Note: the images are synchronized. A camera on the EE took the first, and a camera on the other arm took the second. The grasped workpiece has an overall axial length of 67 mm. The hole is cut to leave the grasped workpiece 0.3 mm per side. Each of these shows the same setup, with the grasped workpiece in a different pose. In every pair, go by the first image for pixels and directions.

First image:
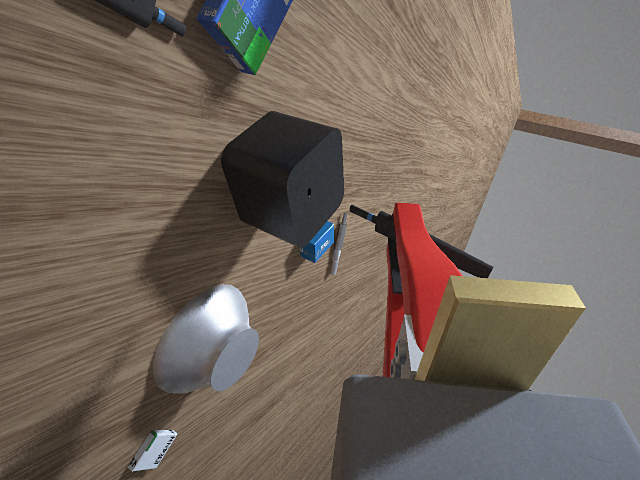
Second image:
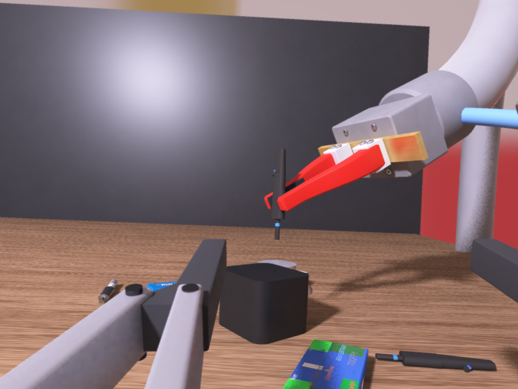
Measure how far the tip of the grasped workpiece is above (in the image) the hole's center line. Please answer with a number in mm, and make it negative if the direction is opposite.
0
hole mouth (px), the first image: (309, 192)
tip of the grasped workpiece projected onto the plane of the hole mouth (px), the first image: (310, 193)
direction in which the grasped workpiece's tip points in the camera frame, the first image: [-0.80, -0.43, 0.41]

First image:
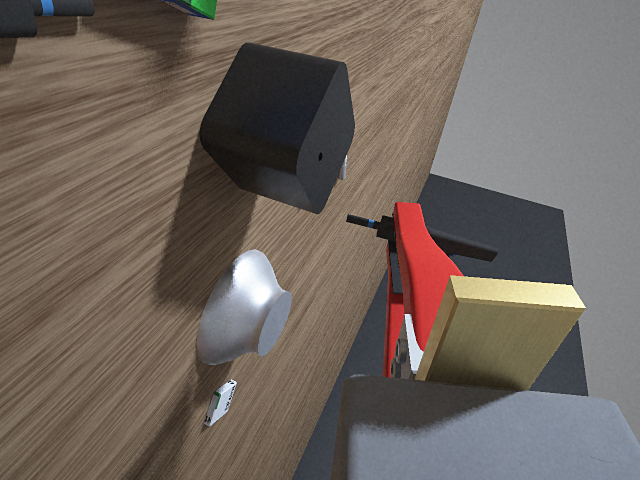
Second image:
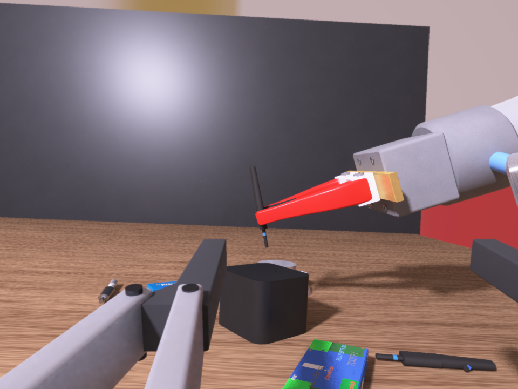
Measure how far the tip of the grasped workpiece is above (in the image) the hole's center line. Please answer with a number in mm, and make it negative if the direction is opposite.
-21
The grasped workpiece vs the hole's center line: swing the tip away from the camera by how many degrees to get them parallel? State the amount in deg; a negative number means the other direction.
+13
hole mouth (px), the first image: (320, 157)
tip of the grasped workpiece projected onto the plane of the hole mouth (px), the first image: (320, 209)
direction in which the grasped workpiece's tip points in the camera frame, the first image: [-0.97, -0.25, 0.06]

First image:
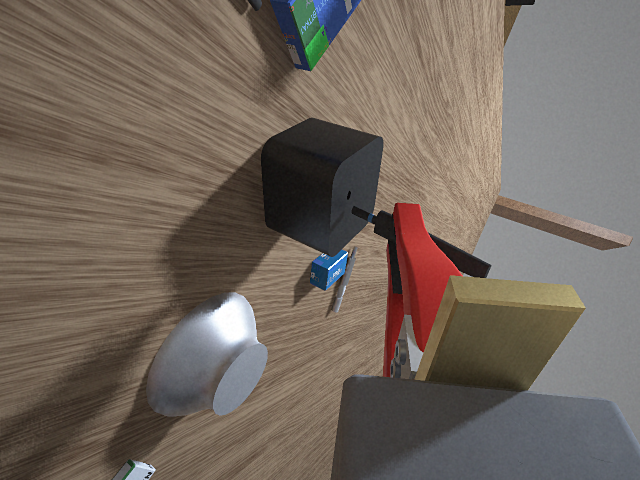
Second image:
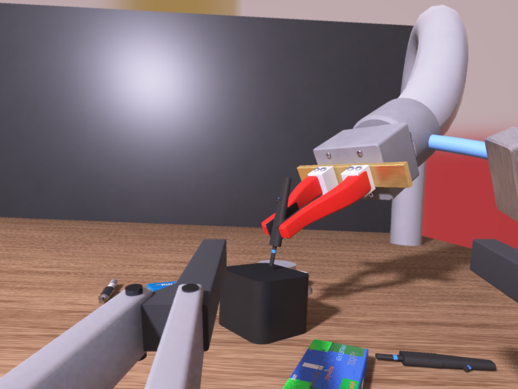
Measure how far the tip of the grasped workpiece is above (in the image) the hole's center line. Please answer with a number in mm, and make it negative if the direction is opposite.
-6
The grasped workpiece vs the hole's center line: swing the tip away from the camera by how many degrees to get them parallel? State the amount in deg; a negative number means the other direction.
-8
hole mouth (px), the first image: (348, 195)
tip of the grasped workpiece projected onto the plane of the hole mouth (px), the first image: (348, 207)
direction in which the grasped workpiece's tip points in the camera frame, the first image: [-0.73, -0.41, 0.55]

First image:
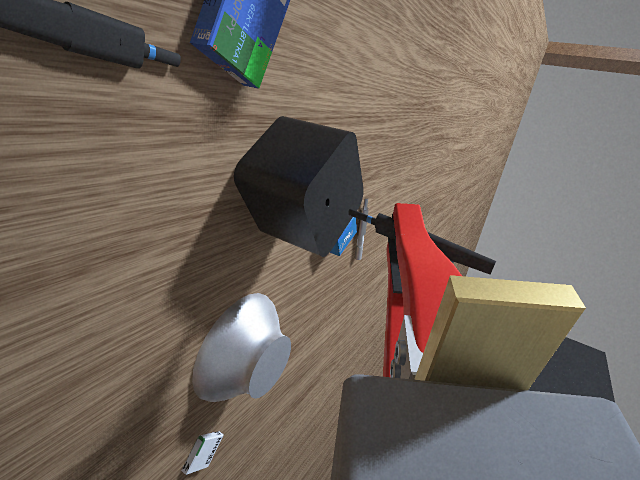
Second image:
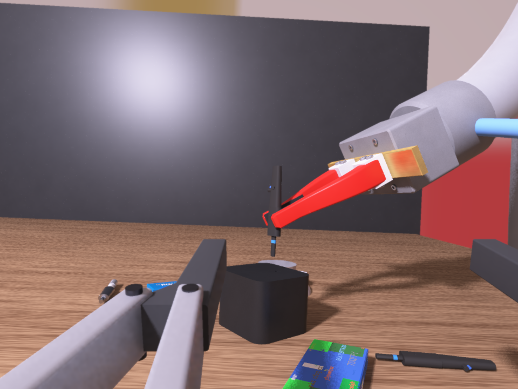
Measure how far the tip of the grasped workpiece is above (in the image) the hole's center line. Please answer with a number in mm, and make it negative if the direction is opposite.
-1
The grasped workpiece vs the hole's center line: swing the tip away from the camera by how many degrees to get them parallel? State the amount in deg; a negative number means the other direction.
0
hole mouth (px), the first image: (327, 202)
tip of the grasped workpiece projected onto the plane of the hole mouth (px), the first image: (331, 205)
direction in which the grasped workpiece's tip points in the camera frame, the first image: [-0.82, -0.37, 0.43]
